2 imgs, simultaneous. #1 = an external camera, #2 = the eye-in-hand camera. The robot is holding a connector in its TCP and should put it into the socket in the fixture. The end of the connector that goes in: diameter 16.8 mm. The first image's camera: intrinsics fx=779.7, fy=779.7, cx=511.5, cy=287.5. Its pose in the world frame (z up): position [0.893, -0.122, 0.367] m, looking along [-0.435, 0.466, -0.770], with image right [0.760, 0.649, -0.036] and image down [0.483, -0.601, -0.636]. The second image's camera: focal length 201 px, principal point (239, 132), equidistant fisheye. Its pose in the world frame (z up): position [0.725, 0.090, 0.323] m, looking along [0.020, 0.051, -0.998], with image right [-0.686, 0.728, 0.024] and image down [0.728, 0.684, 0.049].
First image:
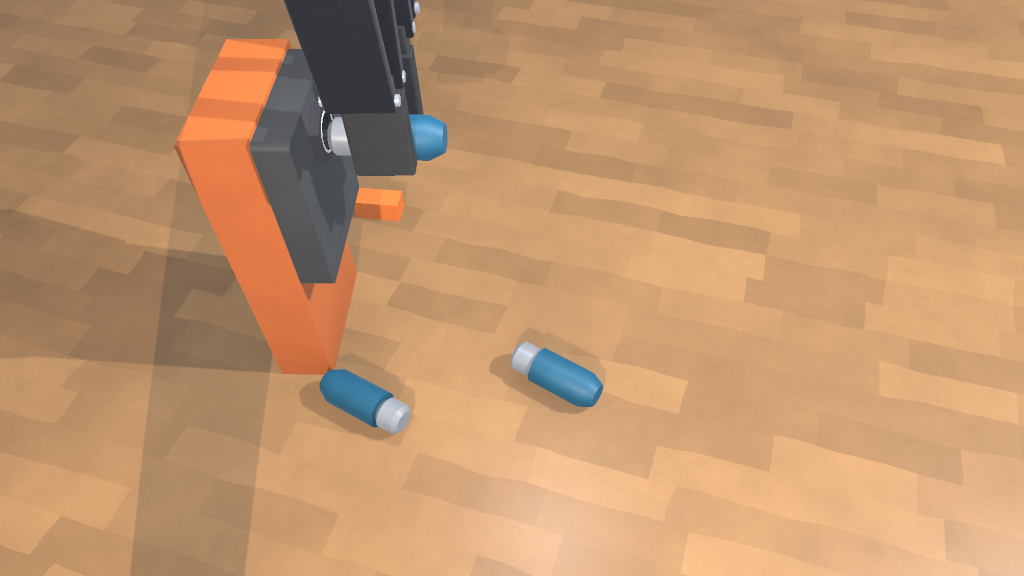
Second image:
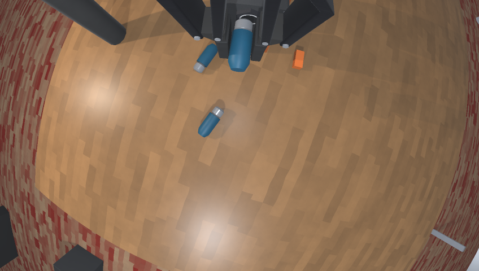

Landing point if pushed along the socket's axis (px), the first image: (325, 136)
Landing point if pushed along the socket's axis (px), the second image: (244, 18)
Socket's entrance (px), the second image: (249, 19)
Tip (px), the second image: (244, 21)
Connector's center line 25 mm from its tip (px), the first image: (386, 137)

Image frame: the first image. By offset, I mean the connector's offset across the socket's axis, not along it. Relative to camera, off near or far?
Near

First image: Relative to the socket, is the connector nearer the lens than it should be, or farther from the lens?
Nearer
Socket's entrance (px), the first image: (327, 130)
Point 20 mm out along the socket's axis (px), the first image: (371, 130)
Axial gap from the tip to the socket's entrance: 0.3 cm
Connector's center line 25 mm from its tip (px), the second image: (241, 43)
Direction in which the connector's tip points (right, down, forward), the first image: [-1.00, -0.03, 0.08]
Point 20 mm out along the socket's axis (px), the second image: (247, 37)
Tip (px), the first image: (331, 136)
